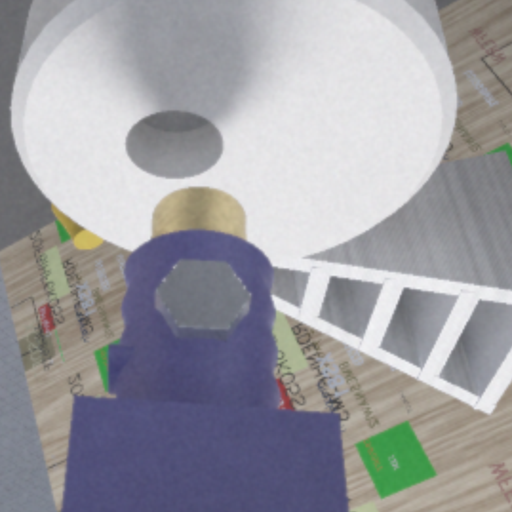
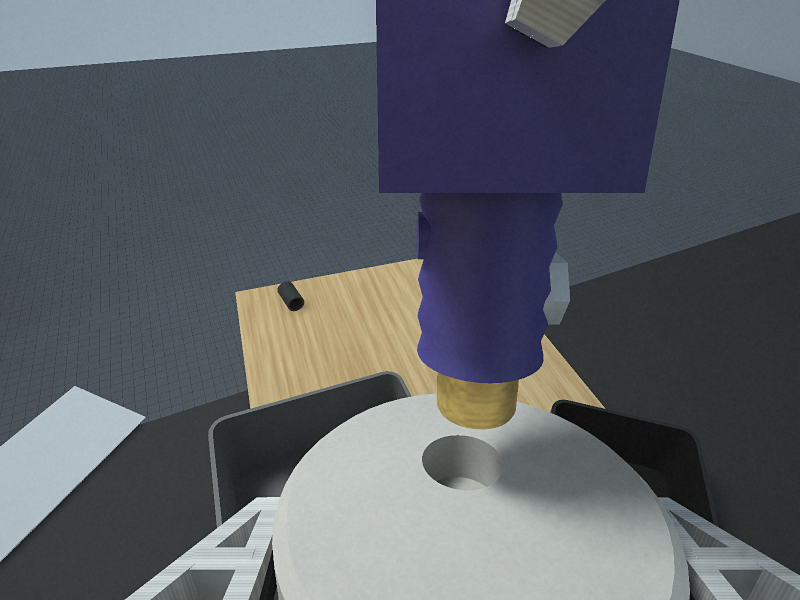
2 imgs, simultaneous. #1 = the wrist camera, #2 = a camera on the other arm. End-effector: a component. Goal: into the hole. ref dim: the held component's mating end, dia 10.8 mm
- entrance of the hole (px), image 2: (462, 460)
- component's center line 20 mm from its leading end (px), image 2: (484, 266)
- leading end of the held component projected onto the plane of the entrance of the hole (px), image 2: (470, 475)
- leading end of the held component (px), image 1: (198, 215)
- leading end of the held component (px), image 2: (475, 406)
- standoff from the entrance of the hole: 12 mm
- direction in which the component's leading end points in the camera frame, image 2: [0.00, 0.93, 0.36]
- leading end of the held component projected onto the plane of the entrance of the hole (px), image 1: (199, 142)
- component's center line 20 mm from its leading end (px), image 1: (197, 367)
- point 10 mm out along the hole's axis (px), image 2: (465, 404)

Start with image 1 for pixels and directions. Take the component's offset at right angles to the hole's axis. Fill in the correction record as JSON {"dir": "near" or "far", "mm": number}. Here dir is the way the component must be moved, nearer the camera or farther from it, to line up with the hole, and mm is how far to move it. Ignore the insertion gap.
{"dir": "far", "mm": 1}

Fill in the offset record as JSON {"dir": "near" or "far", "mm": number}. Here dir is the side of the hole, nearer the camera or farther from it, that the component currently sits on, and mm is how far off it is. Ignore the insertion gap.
{"dir": "near", "mm": 1}
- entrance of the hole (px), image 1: (174, 146)
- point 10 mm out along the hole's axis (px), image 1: (171, 207)
